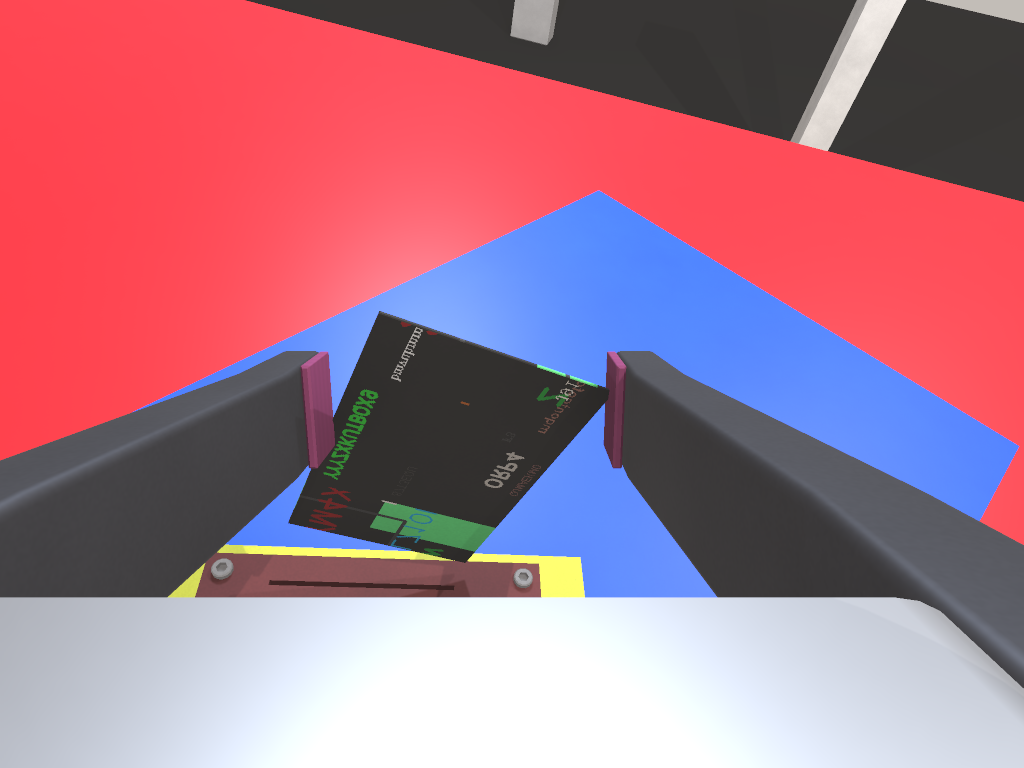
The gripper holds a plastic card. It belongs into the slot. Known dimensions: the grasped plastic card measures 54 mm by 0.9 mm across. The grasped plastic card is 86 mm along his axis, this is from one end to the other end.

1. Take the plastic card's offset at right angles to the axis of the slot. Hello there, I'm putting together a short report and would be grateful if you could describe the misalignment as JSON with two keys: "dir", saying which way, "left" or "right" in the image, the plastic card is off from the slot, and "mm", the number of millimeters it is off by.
{"dir": "right", "mm": 5.6}
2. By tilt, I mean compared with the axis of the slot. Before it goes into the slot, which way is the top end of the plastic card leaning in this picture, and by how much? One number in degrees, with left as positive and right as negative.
-18°
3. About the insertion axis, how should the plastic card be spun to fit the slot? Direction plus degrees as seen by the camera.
CCW 2°
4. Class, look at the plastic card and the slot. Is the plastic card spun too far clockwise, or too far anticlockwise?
clockwise
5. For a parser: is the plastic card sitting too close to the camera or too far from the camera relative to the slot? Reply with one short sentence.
It is too far from the camera.
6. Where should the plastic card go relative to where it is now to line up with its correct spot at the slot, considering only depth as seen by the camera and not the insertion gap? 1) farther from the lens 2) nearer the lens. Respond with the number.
2
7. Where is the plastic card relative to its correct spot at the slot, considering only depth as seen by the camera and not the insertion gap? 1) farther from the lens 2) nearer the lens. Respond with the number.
1
